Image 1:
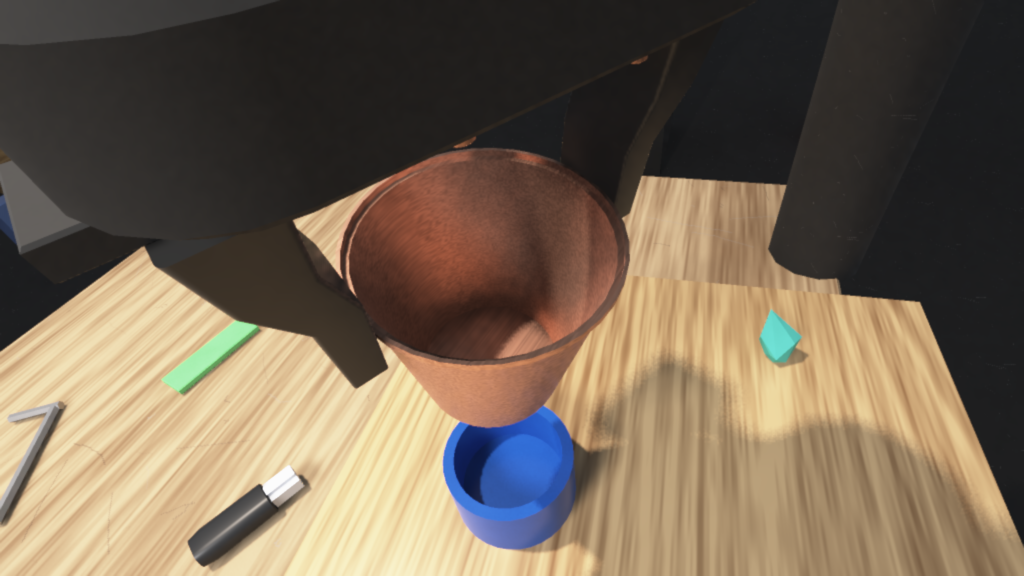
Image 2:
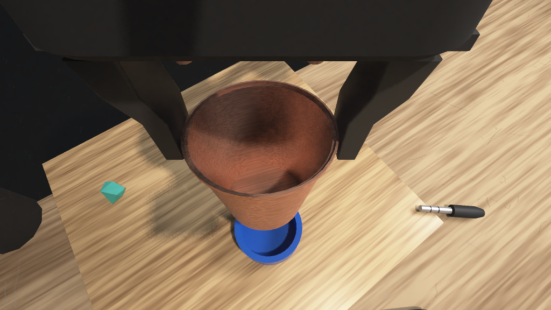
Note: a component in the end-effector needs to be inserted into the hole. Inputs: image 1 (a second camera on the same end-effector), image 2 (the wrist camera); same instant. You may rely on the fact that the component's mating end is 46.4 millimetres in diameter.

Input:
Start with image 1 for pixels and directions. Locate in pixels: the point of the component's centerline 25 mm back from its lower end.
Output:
[489, 320]
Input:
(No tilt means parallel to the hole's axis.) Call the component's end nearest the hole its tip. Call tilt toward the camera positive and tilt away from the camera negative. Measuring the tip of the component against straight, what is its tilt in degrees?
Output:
-11°
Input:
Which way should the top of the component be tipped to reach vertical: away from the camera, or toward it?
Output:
away
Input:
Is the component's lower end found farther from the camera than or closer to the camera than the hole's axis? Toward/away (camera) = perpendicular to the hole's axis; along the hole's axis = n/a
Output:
Closer
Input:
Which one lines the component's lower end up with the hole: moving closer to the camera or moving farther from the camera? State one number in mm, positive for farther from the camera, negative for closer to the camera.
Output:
5.4
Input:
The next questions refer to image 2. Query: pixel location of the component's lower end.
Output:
[264, 194]
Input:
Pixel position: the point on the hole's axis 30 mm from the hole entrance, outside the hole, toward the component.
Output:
[266, 218]
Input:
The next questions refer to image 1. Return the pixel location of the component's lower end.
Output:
[491, 361]
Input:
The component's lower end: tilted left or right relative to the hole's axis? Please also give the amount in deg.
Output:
5° left
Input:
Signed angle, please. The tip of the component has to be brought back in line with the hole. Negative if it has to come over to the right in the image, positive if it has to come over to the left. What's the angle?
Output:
-5°
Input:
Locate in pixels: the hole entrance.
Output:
[507, 453]
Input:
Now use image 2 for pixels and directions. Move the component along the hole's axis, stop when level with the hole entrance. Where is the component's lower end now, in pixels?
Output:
[268, 219]
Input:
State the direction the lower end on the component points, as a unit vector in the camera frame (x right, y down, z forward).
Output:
[0.00, 0.61, 0.79]
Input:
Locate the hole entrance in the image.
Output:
[268, 226]
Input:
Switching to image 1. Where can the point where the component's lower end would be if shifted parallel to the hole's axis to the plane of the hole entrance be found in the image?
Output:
[515, 463]
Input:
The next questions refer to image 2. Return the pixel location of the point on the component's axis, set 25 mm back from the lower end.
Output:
[263, 172]
